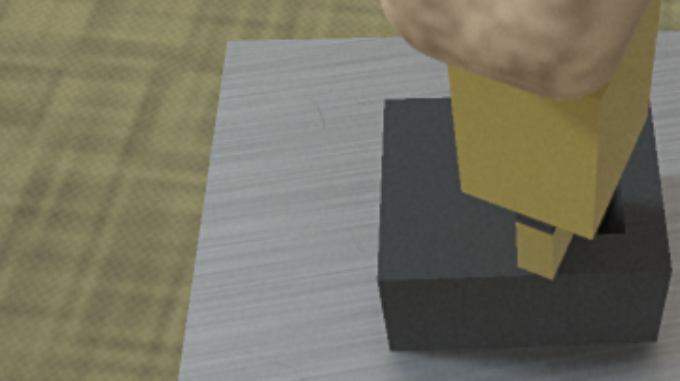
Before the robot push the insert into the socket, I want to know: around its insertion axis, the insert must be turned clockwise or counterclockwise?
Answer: Counterclockwise
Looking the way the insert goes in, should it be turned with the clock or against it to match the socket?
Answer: Against it
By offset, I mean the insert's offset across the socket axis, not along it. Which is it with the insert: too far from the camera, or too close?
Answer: Too close to the camera, 9.0 mm.
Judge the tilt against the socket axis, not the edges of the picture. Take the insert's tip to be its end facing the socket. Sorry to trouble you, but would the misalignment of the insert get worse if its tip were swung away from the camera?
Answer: Yes
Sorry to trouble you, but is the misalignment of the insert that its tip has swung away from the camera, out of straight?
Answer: Yes
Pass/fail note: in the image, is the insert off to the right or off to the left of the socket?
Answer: Off to the left
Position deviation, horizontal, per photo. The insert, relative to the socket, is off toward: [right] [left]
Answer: Left
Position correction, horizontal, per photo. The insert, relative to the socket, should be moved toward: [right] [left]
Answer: Right
